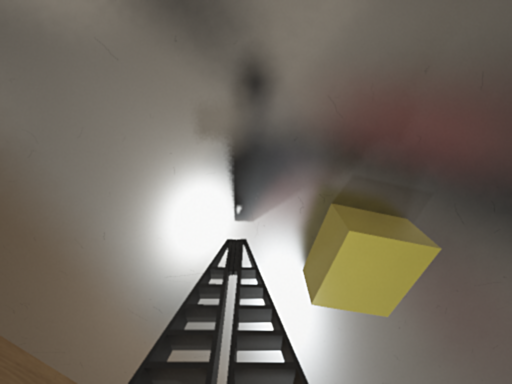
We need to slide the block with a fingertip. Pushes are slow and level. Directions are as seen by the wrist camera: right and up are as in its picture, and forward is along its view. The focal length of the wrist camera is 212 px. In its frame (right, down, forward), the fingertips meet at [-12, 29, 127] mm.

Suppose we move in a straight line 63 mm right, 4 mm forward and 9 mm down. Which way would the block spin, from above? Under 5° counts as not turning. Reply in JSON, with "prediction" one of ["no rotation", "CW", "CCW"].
{"prediction": "no rotation"}
